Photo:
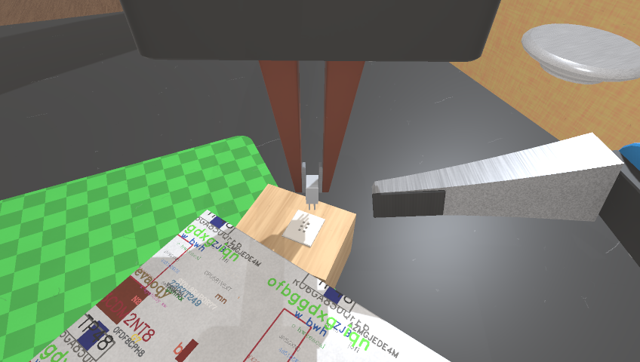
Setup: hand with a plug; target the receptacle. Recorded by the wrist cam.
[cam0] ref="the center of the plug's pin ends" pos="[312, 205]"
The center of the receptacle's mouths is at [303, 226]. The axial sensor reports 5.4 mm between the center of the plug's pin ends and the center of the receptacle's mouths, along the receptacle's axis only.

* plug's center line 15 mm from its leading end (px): [312, 186]
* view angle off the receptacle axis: 36 degrees
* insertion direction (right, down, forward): [-0.02, 0.69, 0.72]
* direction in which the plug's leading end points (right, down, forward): [-0.02, 0.67, 0.74]
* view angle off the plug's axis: 38 degrees
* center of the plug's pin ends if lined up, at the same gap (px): [303, 220]
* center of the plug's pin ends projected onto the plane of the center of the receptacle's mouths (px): [312, 212]

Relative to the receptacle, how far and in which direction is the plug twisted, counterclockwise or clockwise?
It's twisted 25° counterclockwise.

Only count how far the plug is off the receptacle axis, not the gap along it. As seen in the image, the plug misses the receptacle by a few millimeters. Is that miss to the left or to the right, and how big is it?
To the right, 4.3 mm

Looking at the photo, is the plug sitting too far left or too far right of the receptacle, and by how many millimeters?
Too far right, 4.3 mm

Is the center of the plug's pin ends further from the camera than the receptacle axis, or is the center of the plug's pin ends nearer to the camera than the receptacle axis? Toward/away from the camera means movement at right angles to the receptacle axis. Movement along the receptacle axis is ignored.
further

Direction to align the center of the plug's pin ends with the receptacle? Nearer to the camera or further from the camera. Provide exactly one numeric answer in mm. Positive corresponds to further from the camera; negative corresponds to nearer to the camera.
-9.4

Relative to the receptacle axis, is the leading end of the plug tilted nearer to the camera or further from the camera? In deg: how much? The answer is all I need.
further, 2 degrees

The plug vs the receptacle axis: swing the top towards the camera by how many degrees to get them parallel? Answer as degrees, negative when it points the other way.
-2
